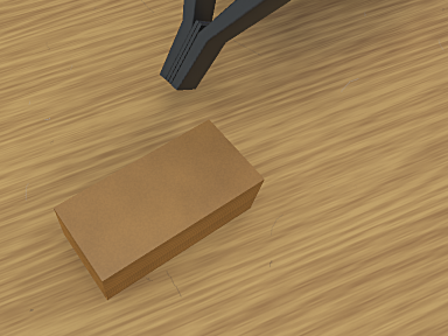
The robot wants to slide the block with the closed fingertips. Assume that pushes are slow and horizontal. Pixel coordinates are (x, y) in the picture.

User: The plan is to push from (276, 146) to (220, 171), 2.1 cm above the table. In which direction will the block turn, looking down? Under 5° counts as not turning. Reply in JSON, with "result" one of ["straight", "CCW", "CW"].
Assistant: {"result": "straight"}
